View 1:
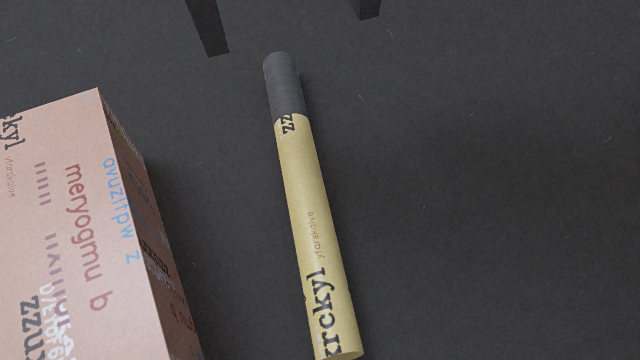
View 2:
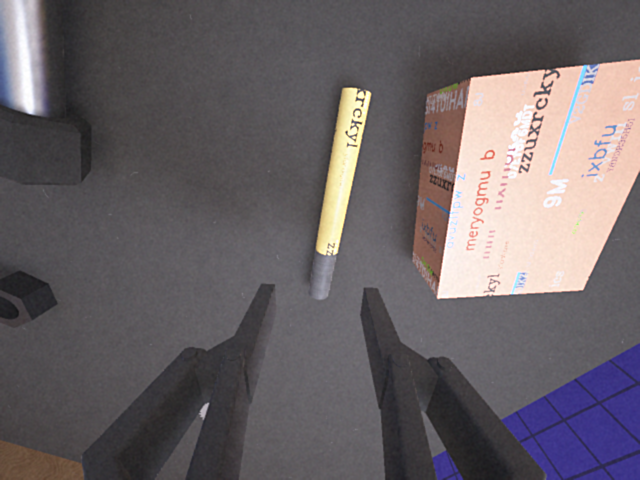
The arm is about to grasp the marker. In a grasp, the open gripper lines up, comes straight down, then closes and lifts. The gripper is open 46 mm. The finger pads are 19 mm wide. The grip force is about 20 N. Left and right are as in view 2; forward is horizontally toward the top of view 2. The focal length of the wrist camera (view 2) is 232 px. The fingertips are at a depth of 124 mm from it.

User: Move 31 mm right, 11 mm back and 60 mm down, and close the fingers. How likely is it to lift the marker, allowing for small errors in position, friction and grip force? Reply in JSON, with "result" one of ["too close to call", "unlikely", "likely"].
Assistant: {"result": "unlikely"}
